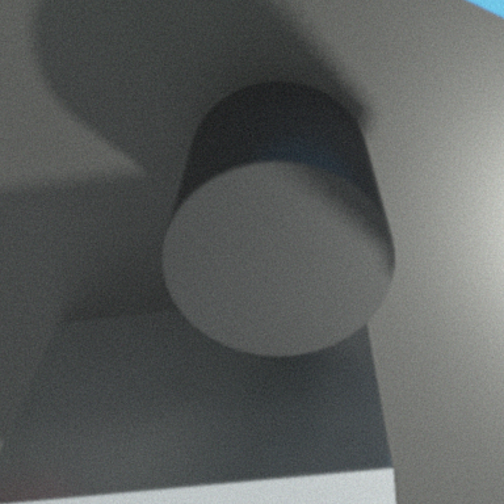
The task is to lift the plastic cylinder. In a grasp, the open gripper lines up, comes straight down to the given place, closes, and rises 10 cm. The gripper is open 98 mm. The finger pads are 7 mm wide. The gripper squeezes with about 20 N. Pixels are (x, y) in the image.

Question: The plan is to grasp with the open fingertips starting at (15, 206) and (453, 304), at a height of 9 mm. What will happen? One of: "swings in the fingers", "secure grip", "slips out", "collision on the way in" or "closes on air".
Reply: slips out
